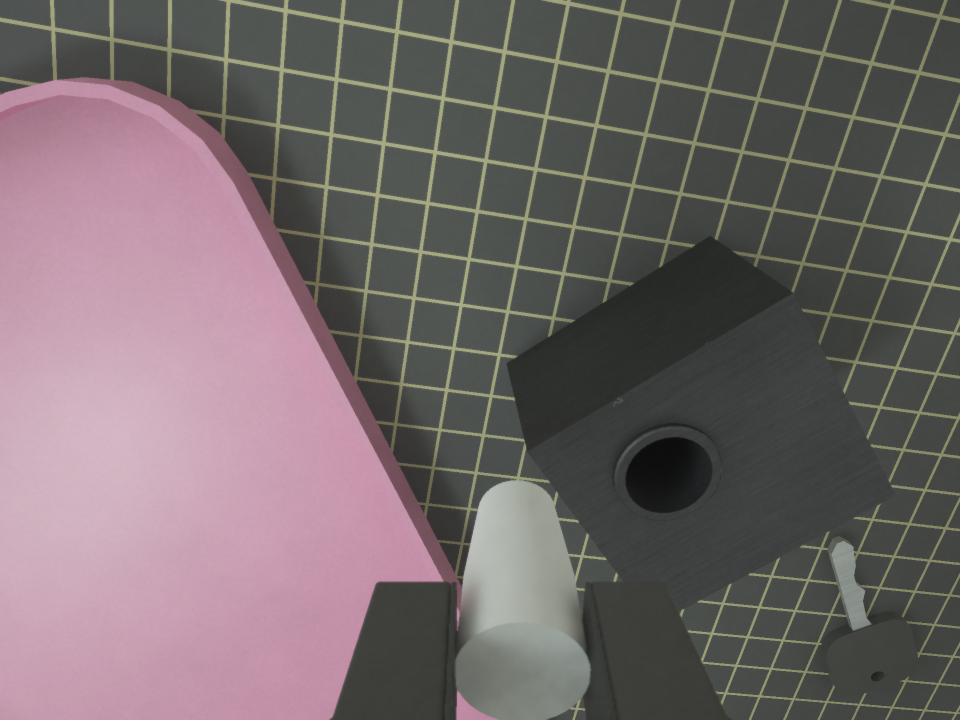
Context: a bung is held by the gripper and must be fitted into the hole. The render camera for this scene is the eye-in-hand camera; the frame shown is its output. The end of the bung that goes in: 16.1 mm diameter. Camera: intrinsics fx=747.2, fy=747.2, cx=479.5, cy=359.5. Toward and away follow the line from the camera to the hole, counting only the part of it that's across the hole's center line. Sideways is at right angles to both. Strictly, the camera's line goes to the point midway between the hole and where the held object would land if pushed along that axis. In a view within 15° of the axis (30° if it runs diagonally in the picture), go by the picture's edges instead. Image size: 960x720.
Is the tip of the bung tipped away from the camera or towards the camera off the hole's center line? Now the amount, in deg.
0.1° towards

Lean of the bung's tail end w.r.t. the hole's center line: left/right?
left

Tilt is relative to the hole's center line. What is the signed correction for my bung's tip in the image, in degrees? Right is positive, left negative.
-5.2°

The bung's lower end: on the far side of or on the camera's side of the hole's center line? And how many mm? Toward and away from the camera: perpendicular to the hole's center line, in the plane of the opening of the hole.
13.4 mm to the camera's side

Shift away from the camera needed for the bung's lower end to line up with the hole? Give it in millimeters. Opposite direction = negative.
+13.4

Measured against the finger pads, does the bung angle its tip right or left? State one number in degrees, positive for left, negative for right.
-1.4

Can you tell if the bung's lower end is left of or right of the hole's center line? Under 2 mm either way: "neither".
left

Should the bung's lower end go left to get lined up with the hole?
no

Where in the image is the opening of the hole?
[668, 476]

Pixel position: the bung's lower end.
[516, 512]

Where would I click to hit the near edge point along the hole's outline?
[657, 440]

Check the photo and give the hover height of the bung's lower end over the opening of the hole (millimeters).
14.5

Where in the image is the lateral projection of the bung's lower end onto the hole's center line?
[694, 521]

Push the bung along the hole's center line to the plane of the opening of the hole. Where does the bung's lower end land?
[508, 466]
